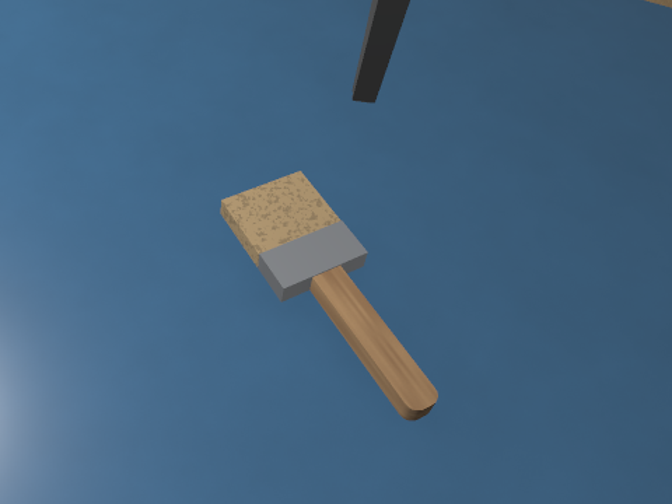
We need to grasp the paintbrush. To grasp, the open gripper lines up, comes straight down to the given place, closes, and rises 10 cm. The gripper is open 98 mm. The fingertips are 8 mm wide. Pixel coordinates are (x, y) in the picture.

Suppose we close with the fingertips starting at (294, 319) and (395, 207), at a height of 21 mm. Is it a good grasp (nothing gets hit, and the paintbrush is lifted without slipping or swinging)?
No
